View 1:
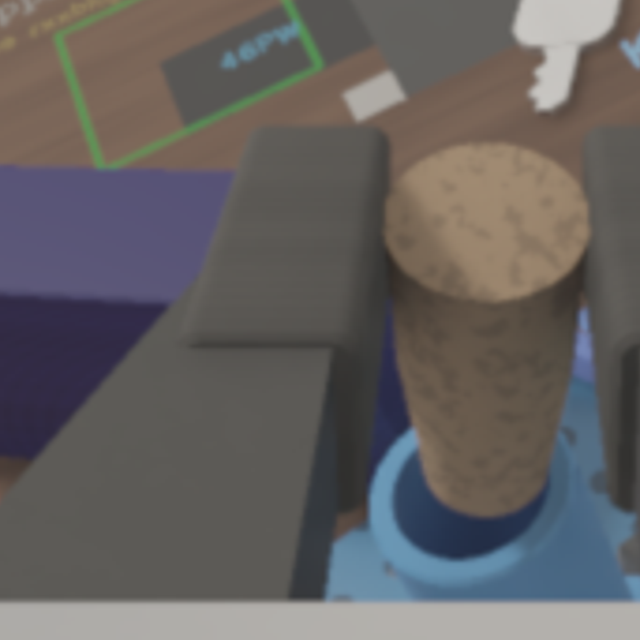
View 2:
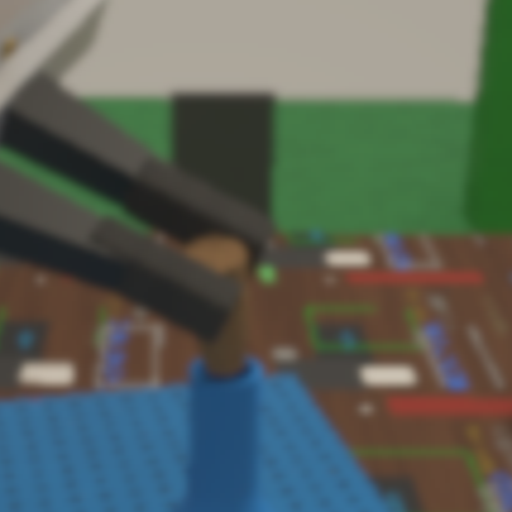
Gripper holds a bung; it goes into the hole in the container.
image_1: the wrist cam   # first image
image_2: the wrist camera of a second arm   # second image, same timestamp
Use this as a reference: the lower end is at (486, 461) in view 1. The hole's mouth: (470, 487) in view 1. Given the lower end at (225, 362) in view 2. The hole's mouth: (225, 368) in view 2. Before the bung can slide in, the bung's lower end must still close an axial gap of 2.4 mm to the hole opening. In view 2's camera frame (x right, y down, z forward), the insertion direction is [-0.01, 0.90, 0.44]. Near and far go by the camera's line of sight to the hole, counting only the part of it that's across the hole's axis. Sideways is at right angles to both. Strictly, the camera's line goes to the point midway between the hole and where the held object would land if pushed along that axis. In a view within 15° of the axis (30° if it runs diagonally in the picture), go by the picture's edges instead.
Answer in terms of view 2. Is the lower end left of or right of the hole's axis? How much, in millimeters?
0 mm
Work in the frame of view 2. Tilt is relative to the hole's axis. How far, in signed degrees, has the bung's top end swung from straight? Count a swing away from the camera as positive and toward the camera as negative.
-14°
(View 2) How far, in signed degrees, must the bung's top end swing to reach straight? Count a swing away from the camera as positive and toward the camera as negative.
+14°
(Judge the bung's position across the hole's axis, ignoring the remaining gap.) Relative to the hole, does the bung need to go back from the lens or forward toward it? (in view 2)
Back from the lens, 2 mm.
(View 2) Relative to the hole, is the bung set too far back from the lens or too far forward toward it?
Too far forward toward the lens, 2 mm.
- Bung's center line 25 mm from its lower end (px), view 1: (486, 257)
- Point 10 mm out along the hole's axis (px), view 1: (434, 416)
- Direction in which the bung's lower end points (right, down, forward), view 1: [0.00, 0.67, 0.75]
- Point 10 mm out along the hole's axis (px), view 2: (226, 327)
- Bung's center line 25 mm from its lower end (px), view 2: (214, 271)
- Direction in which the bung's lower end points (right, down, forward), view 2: [0.10, 0.76, 0.64]
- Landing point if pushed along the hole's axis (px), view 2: (224, 372)
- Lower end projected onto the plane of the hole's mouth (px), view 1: (494, 478)
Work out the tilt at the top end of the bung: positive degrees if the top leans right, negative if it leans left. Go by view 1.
+14°
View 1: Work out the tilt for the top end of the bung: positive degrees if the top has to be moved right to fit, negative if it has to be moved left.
-14°
